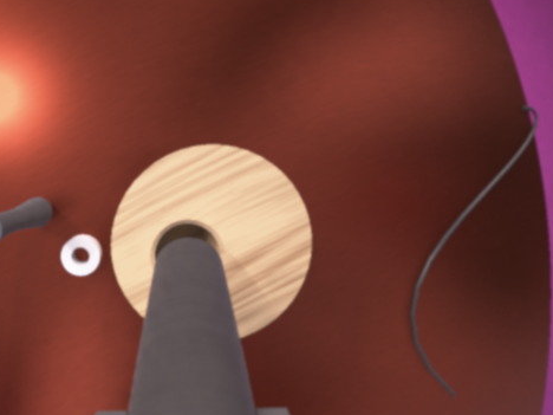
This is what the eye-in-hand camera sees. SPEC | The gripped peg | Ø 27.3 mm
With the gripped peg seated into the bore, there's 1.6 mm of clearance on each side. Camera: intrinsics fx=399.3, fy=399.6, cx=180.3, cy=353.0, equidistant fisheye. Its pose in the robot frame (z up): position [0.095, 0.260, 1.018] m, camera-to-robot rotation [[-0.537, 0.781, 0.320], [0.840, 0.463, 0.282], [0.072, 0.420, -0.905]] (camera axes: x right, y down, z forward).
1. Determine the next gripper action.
Tilt the gripped peg's back end 5 degrees right and 9 degrees up in the image, pivoting on its tip. Move the gripped peg 2.0 mm right. Then push it straight in.

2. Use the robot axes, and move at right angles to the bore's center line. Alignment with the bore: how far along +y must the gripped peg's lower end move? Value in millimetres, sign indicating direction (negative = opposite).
1.7

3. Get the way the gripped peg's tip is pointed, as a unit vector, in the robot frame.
[-0.17, -0.02, -0.98]

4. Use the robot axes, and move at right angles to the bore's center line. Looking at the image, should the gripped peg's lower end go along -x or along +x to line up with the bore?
-x

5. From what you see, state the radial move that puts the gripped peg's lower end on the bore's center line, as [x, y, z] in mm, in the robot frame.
[-1.0, 1.7, 0.0]

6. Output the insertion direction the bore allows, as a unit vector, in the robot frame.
[0.00, 0.00, -1.00]

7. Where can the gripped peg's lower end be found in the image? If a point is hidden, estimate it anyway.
(188, 268)

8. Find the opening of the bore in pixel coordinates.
(187, 256)

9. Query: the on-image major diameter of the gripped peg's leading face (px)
58 px

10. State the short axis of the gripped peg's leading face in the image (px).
54 px

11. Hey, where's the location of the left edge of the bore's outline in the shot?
(154, 257)

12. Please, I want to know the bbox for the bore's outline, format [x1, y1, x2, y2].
[154, 223, 220, 288]

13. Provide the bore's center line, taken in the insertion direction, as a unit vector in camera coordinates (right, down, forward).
[-0.07, -0.42, 0.90]

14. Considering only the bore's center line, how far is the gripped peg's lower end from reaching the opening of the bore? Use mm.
Unclear when looking along the axis: about 10 to 29 mm. A look from the side would help.

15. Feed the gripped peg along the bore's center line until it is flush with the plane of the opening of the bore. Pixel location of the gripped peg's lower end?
(183, 256)
